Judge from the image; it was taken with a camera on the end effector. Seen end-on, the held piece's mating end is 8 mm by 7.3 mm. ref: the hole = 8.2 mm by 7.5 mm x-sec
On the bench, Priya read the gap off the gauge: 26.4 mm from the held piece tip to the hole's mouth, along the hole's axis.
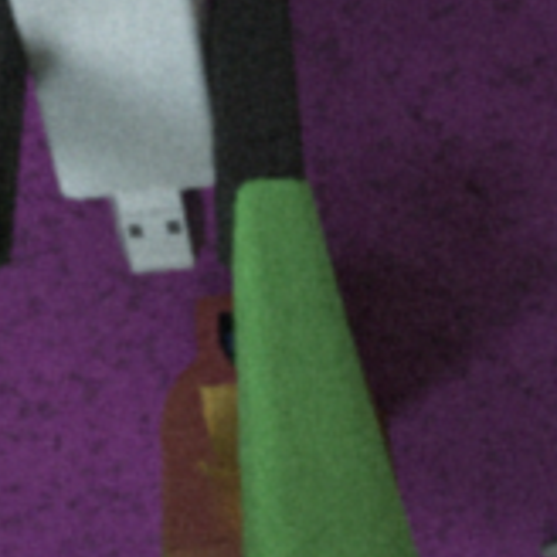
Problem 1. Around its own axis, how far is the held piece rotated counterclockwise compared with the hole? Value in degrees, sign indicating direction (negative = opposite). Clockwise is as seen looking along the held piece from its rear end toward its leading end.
-1.0
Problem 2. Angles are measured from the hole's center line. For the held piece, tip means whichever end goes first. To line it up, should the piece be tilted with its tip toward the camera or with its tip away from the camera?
Tilt it 2.6° with its tip away from the camera.
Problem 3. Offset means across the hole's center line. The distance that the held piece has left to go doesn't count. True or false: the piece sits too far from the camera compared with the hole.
False
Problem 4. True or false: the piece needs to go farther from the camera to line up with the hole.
True
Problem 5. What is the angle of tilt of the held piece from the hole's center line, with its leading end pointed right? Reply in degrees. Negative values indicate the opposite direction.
-0.8
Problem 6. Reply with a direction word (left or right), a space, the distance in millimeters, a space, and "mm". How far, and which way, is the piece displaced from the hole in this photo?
left 7.1 mm
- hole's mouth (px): (254, 335)
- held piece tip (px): (164, 242)
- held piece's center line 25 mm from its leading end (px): (121, 38)
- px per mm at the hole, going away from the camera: 7.4
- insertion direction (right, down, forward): [0.16, 0.74, 0.65]
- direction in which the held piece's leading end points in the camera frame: [0.15, 0.77, 0.62]
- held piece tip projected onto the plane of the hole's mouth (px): (201, 402)
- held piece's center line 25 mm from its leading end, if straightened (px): (118, 48)
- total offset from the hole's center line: 0.0101 m
